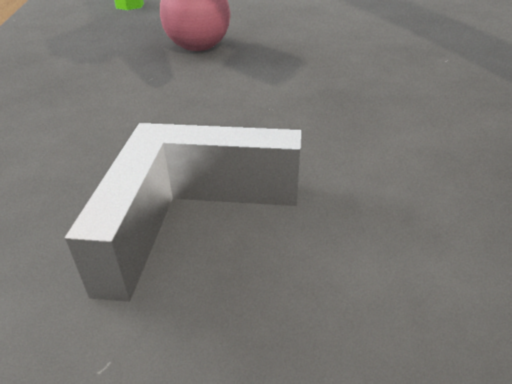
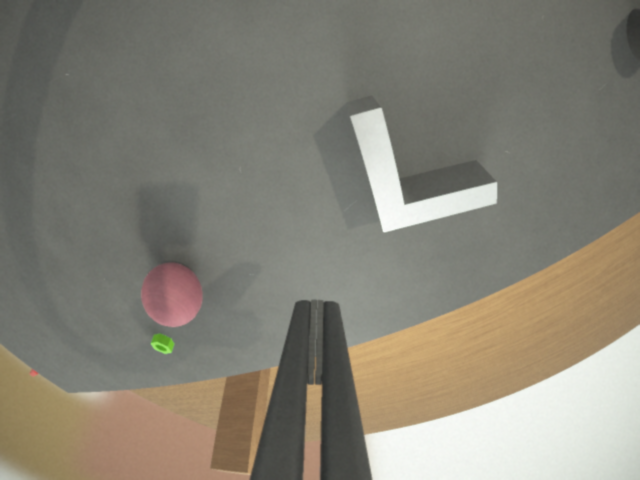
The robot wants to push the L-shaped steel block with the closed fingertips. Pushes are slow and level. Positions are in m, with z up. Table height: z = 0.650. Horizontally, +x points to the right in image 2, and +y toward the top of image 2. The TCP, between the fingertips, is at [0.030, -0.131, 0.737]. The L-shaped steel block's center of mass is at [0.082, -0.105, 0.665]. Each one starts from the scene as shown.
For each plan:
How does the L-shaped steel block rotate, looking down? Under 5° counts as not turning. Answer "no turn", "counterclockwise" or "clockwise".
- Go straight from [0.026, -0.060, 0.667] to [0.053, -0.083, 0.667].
clockwise
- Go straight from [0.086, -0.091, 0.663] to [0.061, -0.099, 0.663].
counterclockwise
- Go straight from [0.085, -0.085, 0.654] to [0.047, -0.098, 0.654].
counterclockwise
